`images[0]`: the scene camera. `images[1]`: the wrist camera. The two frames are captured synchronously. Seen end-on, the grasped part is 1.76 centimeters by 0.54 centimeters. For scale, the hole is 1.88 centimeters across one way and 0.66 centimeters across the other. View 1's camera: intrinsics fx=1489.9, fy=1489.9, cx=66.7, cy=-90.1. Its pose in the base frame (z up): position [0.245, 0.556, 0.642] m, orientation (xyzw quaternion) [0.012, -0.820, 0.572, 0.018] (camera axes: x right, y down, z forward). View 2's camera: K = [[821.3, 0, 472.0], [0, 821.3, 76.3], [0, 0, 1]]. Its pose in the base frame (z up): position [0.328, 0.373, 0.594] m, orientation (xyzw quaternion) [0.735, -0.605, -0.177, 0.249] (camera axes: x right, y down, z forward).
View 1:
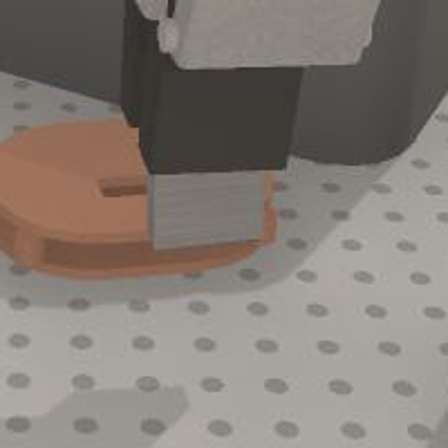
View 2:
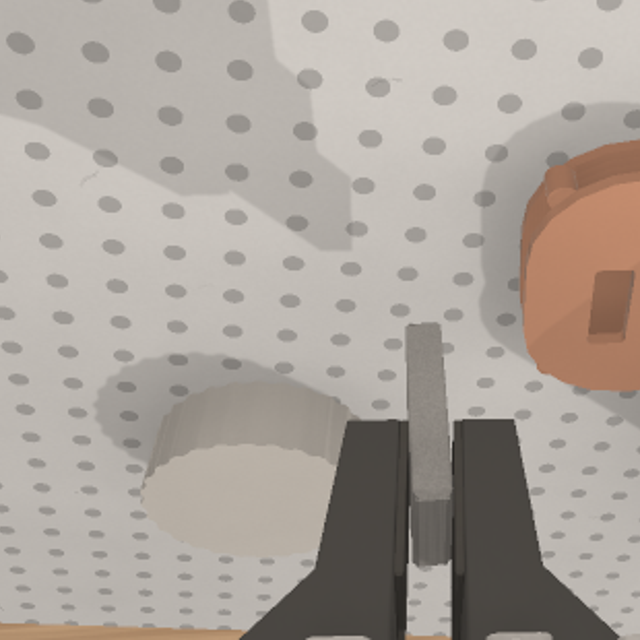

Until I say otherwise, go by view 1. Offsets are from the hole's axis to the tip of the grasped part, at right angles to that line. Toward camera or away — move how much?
29.8 mm away from the camera.
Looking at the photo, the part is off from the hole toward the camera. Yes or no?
Yes
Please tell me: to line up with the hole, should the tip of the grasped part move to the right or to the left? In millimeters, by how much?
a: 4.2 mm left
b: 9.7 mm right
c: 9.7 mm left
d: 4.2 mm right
c
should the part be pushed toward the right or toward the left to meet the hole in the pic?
toward the left
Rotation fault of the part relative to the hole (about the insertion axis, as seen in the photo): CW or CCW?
CW
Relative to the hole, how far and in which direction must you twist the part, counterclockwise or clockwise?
Twist it 2° counterclockwise.
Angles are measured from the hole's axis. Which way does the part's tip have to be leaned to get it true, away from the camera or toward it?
Away
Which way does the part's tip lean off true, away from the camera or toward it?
Toward
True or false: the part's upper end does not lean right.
true
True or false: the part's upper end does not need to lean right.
false
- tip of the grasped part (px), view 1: (204, 240)
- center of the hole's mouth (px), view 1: (150, 184)
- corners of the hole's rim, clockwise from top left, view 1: (95, 178), (195, 171), (206, 189), (104, 197)
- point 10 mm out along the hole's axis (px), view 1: (154, 134)
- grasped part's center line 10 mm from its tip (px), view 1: (205, 183)
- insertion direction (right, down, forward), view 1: [-0.04, 0.94, 0.35]
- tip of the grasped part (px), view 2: (423, 357)
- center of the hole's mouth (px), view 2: (610, 308)
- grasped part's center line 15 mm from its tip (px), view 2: (427, 443)
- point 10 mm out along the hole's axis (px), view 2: (621, 359)
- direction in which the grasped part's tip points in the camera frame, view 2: [-0.09, -0.54, 0.84]
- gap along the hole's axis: 8.3 mm
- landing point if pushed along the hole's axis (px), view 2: (423, 314)
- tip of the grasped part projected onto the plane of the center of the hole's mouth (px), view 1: (200, 285)
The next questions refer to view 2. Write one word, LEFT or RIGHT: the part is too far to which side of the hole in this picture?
LEFT
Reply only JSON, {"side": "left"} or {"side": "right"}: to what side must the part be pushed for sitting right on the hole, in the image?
{"side": "right"}
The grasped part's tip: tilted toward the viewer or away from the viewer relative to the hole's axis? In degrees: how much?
away, 2°
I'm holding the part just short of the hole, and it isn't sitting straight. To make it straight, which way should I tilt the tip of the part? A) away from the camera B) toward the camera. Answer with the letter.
B
